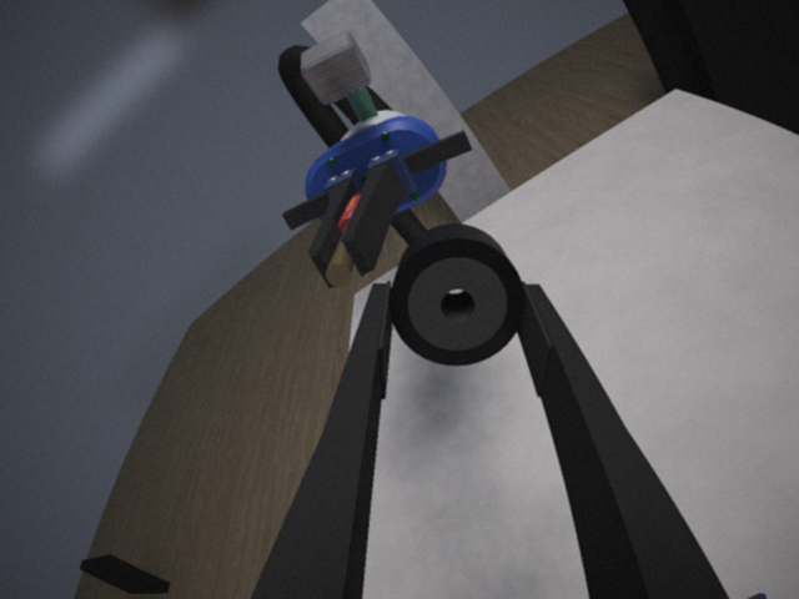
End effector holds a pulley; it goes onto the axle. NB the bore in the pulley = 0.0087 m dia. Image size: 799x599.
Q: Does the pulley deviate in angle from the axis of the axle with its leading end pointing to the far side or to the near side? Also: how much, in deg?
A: far side, 10 deg
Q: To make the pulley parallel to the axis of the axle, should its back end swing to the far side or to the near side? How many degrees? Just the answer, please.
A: far side, 10 deg
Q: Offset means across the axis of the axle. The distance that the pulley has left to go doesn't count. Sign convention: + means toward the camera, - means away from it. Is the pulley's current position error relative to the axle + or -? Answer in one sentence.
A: The error is +.
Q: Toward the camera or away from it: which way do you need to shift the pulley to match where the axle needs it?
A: Away
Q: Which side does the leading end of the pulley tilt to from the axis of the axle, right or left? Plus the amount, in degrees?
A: right, 3 deg
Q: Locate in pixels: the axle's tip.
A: [338, 275]
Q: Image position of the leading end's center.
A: [454, 279]
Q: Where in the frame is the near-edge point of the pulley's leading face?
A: [463, 223]
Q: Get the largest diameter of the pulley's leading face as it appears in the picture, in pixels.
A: 114 px
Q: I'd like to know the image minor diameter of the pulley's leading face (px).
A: 109 px
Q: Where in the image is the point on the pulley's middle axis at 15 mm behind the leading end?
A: [456, 296]
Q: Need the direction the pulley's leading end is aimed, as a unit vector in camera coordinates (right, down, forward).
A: [0.08, -0.34, 0.94]
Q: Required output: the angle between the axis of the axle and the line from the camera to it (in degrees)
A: 29 deg
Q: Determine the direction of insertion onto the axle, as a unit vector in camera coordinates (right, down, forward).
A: [0.04, -0.51, 0.86]
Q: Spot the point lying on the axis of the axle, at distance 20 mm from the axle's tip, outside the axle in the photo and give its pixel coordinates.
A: [326, 308]
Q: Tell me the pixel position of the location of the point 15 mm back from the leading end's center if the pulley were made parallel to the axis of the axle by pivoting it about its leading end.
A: [458, 305]
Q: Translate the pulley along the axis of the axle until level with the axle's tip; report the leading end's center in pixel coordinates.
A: [453, 274]
